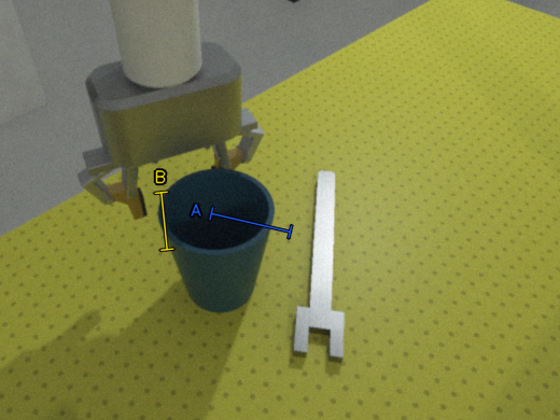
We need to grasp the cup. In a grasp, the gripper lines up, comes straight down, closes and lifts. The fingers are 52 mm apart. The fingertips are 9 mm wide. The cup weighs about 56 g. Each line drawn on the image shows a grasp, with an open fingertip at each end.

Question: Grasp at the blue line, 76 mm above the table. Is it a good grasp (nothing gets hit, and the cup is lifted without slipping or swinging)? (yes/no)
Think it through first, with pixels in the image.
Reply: Open fingertips: (211, 213) and (290, 231)
Way in: clear.
The fingers overlap it by 8 mm from their tips.
Width at the pads: 3 mm
Once gripped, the pads press on it head-on.
Weight: about 56 g
Center of mass: (218, 250), 35 mm horizontally from the middle of where it's gripped
The pads can hold that.
Answer: yes
